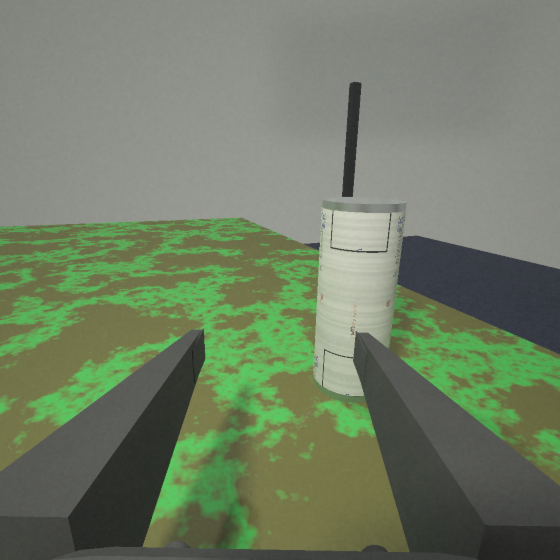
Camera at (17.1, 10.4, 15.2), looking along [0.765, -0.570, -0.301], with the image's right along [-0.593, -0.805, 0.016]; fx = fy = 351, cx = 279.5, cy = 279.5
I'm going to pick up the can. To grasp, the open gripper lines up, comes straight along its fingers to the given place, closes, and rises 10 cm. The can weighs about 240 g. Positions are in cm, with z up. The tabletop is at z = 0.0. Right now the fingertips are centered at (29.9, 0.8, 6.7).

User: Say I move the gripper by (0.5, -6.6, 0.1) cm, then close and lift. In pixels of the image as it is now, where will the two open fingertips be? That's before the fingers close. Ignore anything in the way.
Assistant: (299, 311) and (421, 313)

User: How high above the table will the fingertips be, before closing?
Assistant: 6.8 cm

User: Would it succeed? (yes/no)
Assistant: no

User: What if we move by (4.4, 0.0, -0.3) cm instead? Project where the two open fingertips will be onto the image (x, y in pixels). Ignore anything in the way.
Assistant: (174, 319) and (299, 321)

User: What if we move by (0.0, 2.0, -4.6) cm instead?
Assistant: (172, 435) and (320, 438)

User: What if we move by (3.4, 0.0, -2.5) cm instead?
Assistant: (182, 359) and (308, 361)

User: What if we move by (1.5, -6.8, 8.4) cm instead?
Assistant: (296, 171) and (427, 173)

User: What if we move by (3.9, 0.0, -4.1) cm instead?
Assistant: (181, 377) and (301, 379)

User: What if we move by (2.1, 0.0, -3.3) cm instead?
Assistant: (191, 380) and (322, 382)

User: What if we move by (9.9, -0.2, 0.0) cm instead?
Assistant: (148, 289) and (253, 291)

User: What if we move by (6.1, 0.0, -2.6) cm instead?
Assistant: (167, 343) and (282, 345)
